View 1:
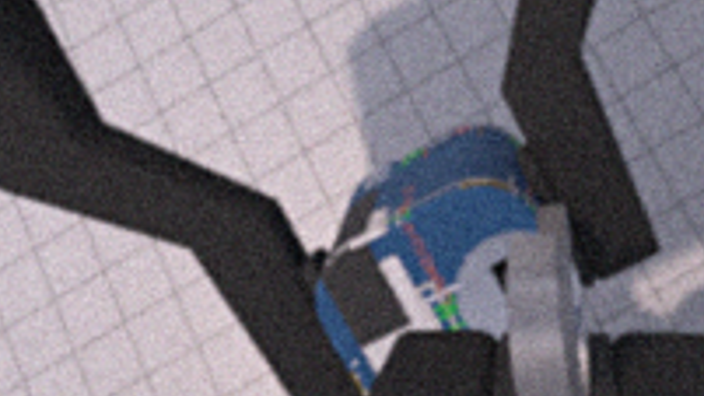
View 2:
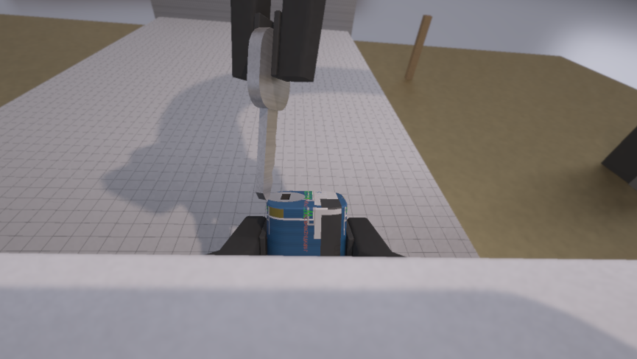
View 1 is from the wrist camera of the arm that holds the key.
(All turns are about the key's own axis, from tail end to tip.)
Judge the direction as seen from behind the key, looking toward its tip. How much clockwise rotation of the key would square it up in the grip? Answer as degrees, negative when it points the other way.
10
